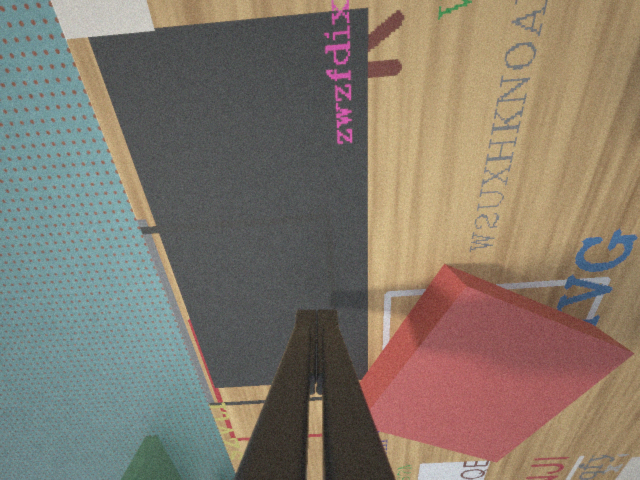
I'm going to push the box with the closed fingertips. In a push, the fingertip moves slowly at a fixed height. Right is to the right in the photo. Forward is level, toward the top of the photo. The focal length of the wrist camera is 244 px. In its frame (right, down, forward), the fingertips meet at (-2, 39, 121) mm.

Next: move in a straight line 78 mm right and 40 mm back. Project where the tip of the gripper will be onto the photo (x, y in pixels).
(456, 373)

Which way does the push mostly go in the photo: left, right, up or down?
right

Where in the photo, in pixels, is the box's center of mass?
(473, 375)

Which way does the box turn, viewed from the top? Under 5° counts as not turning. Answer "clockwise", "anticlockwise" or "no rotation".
no rotation

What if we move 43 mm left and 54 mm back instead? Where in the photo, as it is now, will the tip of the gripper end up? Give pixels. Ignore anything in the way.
(244, 392)
